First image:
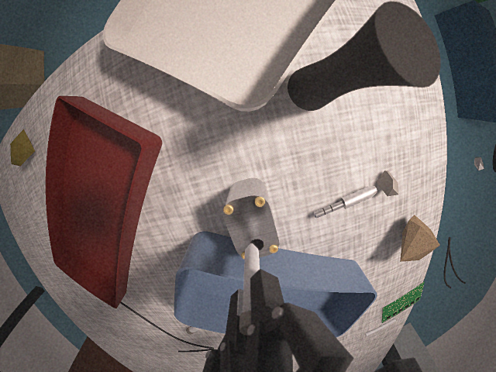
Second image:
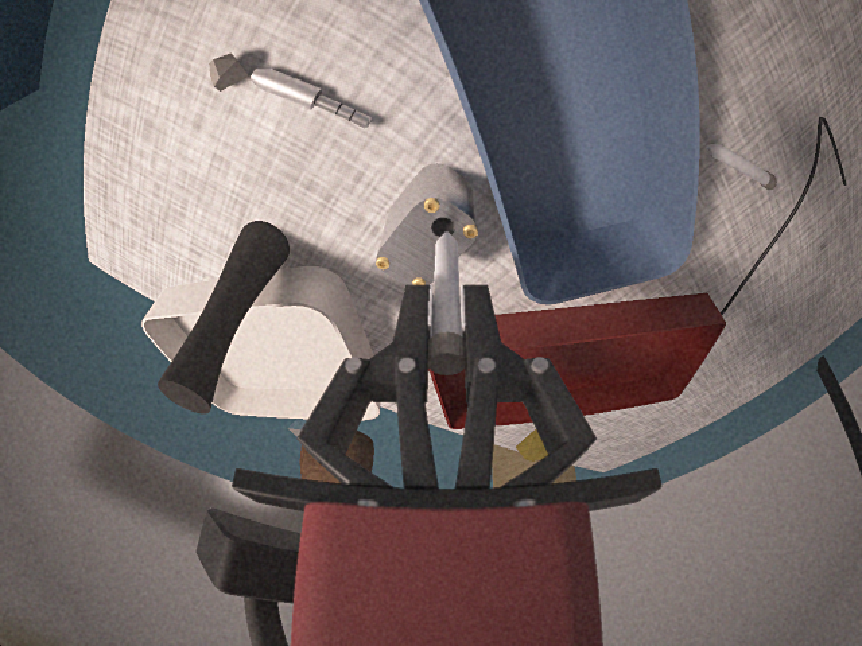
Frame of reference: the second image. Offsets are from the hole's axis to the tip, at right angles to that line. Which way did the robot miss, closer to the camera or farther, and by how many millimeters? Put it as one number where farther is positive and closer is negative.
+3.4 mm

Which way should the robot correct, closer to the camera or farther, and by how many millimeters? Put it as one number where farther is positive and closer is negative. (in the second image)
-3.4 mm

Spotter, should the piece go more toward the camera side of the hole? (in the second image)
Yes

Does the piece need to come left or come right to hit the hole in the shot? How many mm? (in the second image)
Left, 1.8 mm
